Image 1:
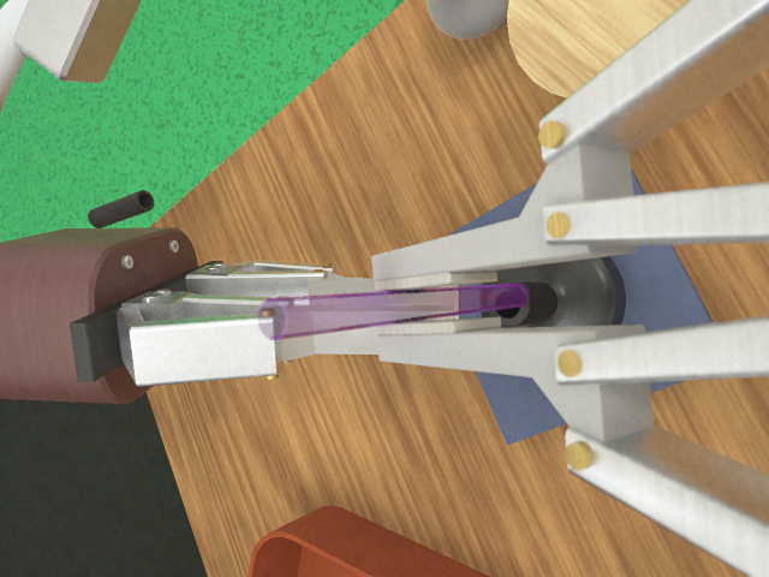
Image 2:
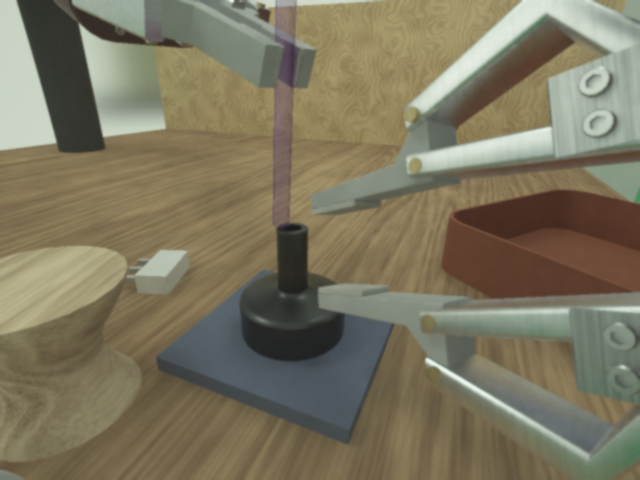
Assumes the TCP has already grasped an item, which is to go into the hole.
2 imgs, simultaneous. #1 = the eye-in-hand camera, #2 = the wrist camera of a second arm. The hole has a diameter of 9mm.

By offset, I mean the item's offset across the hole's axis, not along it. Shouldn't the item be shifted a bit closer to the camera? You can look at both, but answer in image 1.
No

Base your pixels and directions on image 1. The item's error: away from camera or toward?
Toward the camera.

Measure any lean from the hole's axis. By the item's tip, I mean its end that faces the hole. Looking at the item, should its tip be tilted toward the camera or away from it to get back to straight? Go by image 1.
away

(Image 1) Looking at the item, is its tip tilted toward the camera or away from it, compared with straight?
toward

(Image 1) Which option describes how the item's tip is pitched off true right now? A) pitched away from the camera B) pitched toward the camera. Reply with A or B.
B

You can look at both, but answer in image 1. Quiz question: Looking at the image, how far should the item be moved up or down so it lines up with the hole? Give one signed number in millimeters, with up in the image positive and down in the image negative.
-2.9 mm

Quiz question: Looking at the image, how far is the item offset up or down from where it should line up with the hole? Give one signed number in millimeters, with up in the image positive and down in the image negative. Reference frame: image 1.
+2.9 mm
